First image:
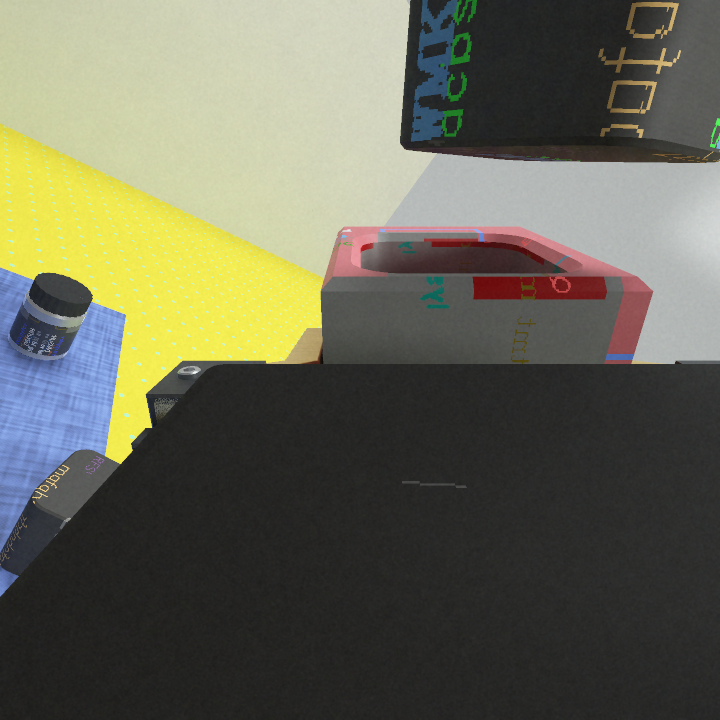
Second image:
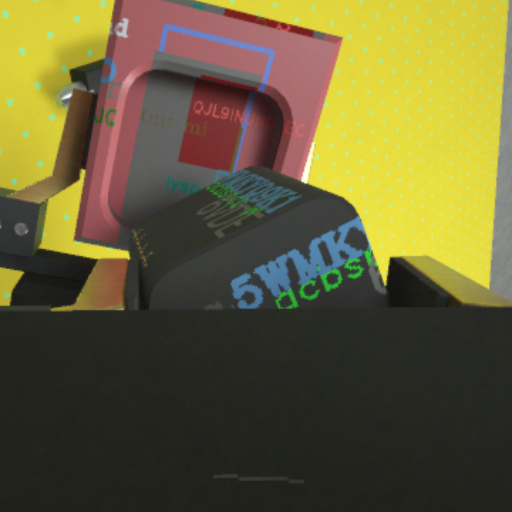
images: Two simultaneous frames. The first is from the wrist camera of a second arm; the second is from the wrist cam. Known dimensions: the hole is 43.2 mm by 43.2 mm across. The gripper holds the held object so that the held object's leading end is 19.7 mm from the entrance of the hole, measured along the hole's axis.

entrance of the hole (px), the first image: [452, 249]
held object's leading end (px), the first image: [552, 155]
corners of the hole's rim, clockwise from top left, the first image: [360, 234], [513, 234], [588, 271], [360, 271]
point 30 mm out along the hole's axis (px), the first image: [465, 100]
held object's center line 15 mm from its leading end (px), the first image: [574, 48]
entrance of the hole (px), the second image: [195, 164]
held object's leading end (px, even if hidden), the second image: [226, 266]
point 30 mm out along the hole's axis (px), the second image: [211, 180]
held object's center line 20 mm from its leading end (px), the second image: [246, 290]
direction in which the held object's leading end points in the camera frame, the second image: [-0.11, -0.33, 0.94]
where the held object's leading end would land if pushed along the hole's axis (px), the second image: [215, 247]
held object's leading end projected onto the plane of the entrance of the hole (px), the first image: [532, 270]
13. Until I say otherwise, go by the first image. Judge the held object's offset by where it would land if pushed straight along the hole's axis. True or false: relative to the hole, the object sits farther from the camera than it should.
False
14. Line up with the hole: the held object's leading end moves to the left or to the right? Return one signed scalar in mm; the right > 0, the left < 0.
-16.7
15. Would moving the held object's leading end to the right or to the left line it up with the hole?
left
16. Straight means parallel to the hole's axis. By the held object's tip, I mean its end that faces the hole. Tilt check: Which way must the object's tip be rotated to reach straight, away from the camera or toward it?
The tip must be rotated 2° away from the camera.
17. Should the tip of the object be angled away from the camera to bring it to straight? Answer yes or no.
yes
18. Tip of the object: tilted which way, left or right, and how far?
2° to the left
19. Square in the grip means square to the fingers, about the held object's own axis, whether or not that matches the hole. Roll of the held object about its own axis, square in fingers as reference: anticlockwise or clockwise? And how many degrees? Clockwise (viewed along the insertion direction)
26° anticlockwise
